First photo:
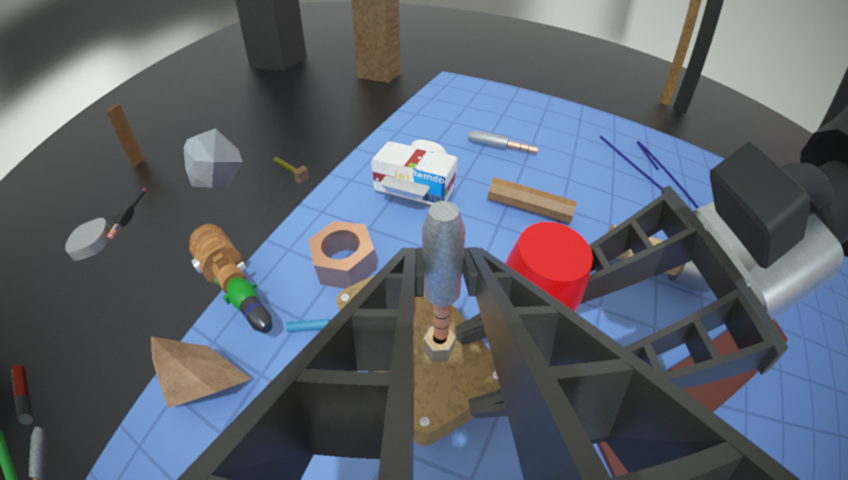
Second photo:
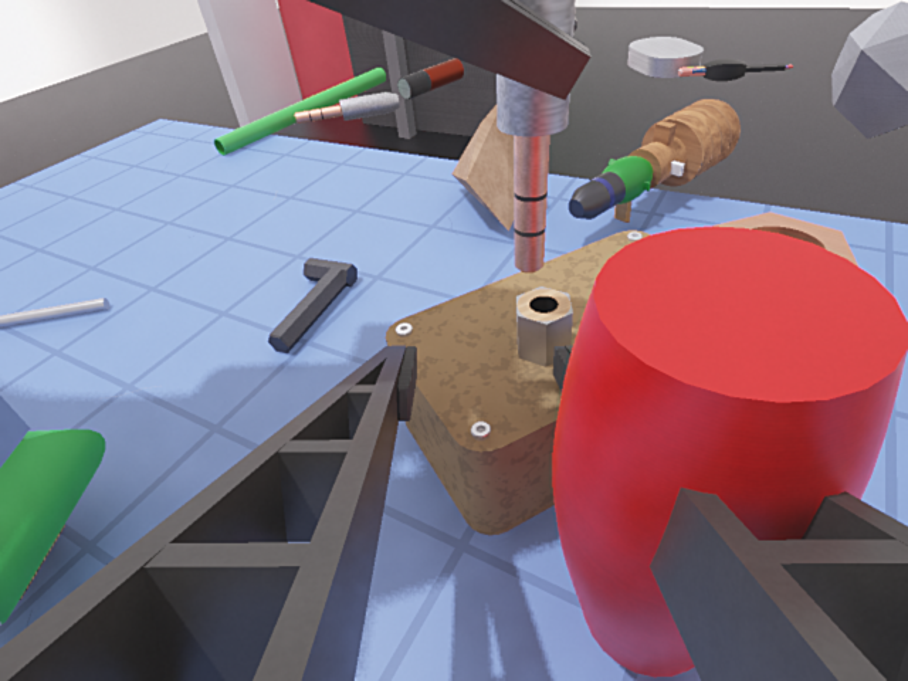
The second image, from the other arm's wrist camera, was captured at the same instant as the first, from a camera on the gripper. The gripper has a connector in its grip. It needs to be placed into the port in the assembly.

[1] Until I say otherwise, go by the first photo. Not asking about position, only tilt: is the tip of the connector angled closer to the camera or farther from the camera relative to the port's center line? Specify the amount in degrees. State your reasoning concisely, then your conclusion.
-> Tip at x=441, y=333
50 mm back along its center line: x=443, y=252
If it were straight, that would be at x=448, y=255
The difference has a component of 2.9 px farther from the camera
At about 2.52 px/mm, that's 2.9 / 2.52 = 1.2 mm
Its rear end leans asin(1.2 / 50) = 1° that way, so its tip points closer to the camera
Answer: 1° closer

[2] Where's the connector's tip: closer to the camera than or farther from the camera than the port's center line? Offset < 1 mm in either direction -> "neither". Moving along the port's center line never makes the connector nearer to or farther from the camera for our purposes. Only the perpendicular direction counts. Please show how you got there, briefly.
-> The first photo: tip at x=441, y=333, port at x=439, y=337
The second photo: tip at x=528, y=267, port at x=543, y=304
Let g be the gap along the axis, d the offset away from the first photo's camera, and s the offset to the right in the first photo
s ≈ 0.4 mm
In the first photo it looks 1.7 mm out along the axis: 0.46 g + 0.89 d = 1.7
In the second photo it looks 7.8 mm out along the axis: 0.79 g - 0.04 d - 0.61 s = 7.8
Solving: g = 10.0 mm, d = -3.3 mm
Answer: Closer

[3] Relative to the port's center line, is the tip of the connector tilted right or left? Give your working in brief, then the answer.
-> Tip at x=441, y=333
50 mm back along its center line: x=443, y=252
If it were straight, that would be at x=448, y=255
The difference has a component of 6.0 px left
At about 3.3 px/mm, that's 6.0 / 3.3 = 1.8 mm
Its rear end leans asin(1.8 / 50) = 2° that way, so its tip points right
Answer: Right
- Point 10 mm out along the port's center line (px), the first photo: x=440, y=326
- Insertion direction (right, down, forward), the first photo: [0.00, 0.67, 0.75]
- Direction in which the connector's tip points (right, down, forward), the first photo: [0.03, 0.69, 0.73]
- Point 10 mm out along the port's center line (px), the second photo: x=544, y=267
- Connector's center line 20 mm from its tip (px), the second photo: x=531, y=177
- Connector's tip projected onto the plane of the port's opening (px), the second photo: x=529, y=304
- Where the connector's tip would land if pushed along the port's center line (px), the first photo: x=440, y=344
